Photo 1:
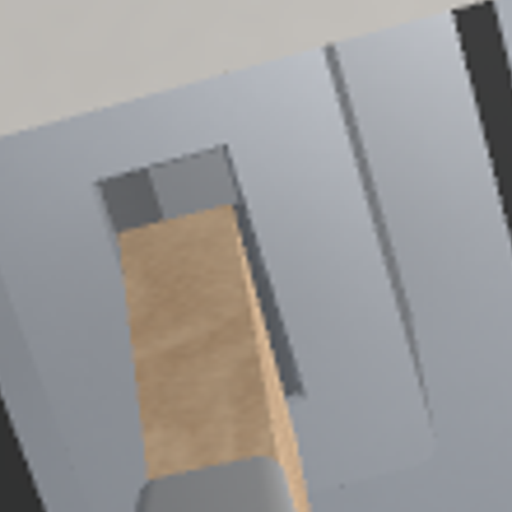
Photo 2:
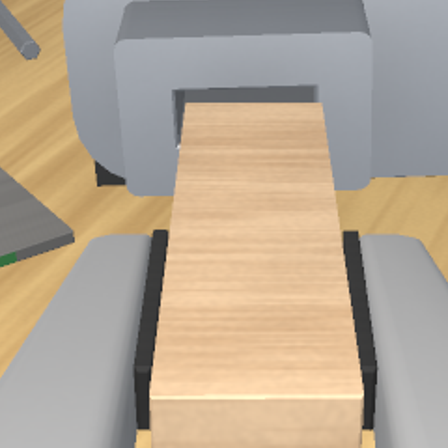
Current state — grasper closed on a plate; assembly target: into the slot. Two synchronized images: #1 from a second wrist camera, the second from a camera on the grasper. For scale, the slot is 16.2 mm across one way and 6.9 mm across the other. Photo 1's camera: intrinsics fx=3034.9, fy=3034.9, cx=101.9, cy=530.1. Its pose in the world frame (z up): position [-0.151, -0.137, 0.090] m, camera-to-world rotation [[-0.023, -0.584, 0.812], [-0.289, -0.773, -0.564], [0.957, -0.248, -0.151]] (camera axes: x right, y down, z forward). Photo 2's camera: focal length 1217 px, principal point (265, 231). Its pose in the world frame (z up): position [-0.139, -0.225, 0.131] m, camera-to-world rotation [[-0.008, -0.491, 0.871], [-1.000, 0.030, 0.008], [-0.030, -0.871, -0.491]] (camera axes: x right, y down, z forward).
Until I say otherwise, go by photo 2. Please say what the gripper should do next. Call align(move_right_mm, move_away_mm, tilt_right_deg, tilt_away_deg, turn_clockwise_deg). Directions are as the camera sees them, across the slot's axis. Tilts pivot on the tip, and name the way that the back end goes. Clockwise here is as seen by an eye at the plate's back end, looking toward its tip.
align(-0.9, 0.0, 0, 2, -2)
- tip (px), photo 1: (208, 336)
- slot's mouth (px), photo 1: (201, 293)
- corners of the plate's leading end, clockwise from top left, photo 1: (117, 230), (231, 201), (295, 436), (188, 463)
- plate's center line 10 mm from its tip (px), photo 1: (225, 439)
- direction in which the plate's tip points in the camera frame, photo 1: [-0.06, -0.58, 0.81]
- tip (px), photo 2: (253, 127)
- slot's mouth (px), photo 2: (245, 117)
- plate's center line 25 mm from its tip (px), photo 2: (254, 227)
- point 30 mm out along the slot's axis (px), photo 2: (244, 246)
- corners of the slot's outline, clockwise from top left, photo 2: (174, 91), (314, 87), (315, 141), (178, 146)
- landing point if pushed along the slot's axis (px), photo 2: (253, 116)
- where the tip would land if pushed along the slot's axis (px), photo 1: (206, 307)
